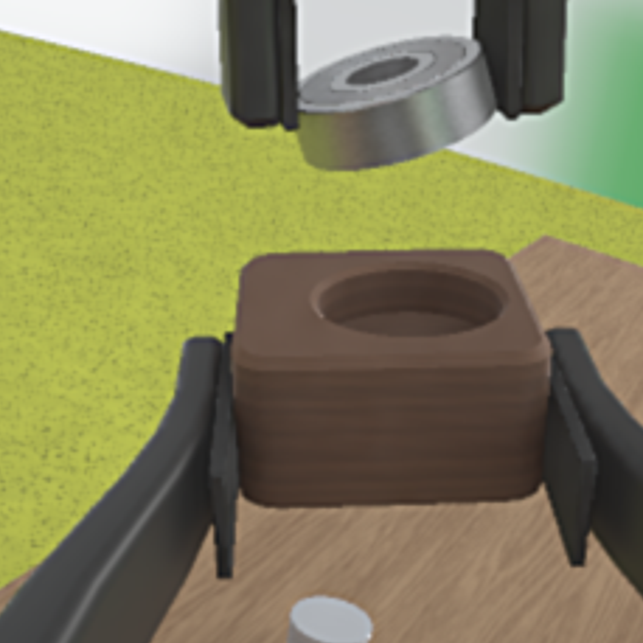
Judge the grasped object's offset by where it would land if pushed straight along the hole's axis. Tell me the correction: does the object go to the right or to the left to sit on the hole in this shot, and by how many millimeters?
To the right, 1.6 millimeters
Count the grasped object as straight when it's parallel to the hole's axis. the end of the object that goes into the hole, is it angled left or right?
right
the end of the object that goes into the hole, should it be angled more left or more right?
left
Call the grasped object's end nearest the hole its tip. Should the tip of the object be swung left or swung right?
It should be swung left.
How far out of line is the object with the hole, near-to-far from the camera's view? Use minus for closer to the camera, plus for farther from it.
-7.8 mm
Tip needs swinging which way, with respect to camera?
Toward the camera.
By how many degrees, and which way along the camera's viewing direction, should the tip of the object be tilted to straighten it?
5° toward the camera
